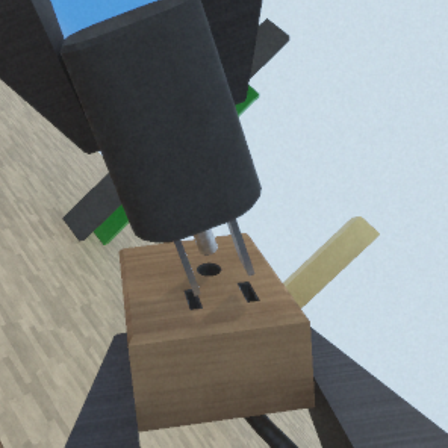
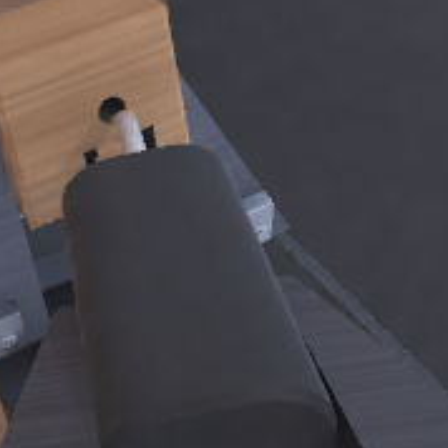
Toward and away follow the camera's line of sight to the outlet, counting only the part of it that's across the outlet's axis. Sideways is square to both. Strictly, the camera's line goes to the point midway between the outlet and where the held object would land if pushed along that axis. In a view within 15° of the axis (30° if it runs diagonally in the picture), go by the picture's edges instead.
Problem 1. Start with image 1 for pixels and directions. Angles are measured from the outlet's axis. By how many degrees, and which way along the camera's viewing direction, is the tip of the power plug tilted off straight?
7° away from the camera
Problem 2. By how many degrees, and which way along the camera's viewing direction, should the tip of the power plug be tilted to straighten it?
7° toward the camera
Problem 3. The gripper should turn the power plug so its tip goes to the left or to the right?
So the tip goes to the left.
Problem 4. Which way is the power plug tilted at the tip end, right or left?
Right
